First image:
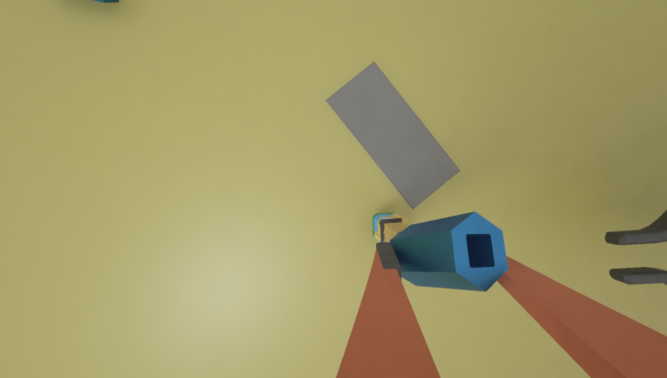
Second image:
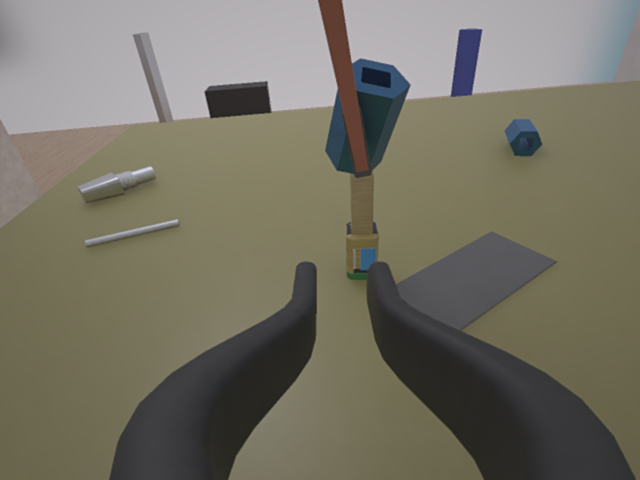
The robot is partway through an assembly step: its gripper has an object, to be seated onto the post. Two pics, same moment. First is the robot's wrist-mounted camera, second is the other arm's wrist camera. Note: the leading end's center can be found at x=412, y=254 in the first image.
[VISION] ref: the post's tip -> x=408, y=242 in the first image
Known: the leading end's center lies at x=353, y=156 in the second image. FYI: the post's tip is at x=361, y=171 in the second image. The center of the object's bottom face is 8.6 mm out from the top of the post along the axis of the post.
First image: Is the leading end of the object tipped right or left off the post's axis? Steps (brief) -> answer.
Leading end at x=412, y=254
30 mm back along its center line: x=452, y=252
If it were straight, that would be at x=431, y=270
The difference has a component of 23.3 px right
At about 2.27 px/mm, that's 23.3 / 2.27 = 10.3 mm
Its tail end leans asin(10.3 / 30) = 20° that way, so its leading end points left
Final answer: Left
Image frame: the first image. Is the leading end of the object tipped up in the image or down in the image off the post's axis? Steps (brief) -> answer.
Leading end at x=412, y=254
30 mm back along its center line: x=452, y=252
If it were straight, that would be at x=431, y=270
The difference has a component of 16.3 px up in the image
At about 2.3 px/mm, that's 16.3 / 2.3 = 7.1 mm
Its tail end leans asin(7.1 / 30) = 14° that way, so its leading end points down in the image
Final answer: Down
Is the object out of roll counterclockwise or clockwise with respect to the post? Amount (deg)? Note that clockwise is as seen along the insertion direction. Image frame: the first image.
4° clockwise
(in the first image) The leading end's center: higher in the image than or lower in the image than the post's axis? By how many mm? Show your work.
Leading end at x=412, y=254, post at x=408, y=242
Gap along the axis ≈ 8.6 mm
Pushed straight on, it lands at x=408, y=251
Its miss has a component of 8.4 px down in the image
Scale that way ≈ 1.82 px/mm
Offset = 8.4 / 1.82 = 4.6 mm
Final answer: 4.6 mm lower
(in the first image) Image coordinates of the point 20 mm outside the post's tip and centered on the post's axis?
x=419, y=250
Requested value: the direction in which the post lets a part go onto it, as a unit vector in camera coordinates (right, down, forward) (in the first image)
[-0.04, -0.01, 1.00]
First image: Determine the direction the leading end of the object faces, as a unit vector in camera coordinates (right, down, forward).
[-0.38, 0.23, 0.90]
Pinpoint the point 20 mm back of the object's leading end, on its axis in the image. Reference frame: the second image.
x=362, y=126
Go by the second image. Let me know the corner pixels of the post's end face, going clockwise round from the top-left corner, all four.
x=349, y=167, x=372, y=166, x=374, y=175, x=350, y=176
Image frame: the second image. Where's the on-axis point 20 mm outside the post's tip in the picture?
x=361, y=135
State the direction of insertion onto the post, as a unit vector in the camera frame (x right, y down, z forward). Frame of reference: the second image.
[0.06, 0.83, 0.55]
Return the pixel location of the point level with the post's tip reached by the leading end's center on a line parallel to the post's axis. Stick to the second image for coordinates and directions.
x=353, y=171
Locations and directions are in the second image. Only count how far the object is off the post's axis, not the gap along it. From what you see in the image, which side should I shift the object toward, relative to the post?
The right
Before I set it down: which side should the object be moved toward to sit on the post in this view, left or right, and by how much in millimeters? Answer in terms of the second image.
Right, 4.6 millimeters
